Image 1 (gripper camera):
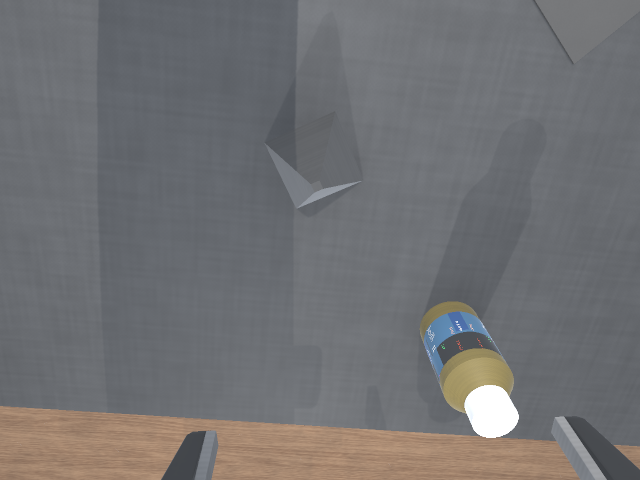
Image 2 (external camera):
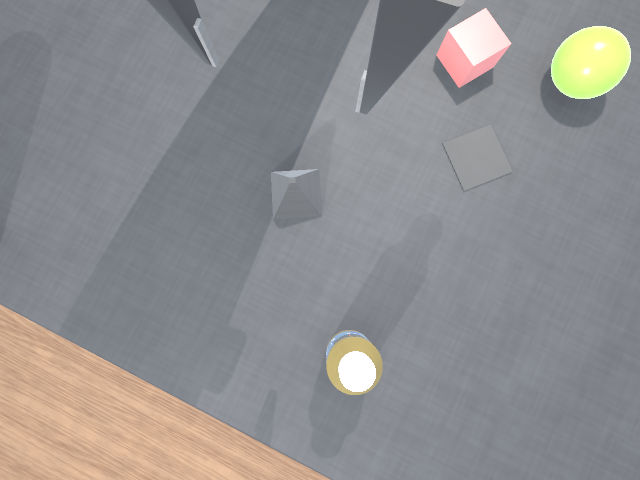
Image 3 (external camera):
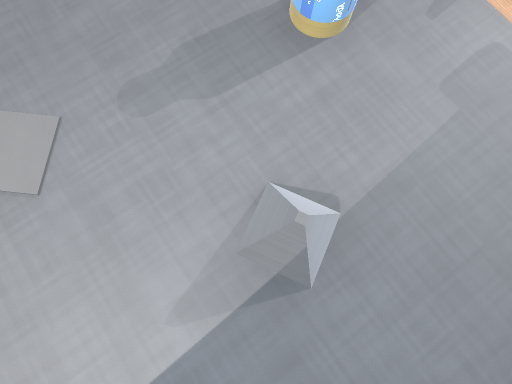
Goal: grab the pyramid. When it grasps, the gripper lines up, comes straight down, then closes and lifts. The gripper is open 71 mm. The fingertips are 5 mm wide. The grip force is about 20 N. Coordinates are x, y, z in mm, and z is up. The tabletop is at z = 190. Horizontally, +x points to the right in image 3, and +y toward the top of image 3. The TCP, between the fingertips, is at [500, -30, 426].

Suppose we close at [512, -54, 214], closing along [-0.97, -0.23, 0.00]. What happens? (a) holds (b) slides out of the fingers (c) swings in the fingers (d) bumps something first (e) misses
b

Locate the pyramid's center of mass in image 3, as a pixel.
[291, 229]
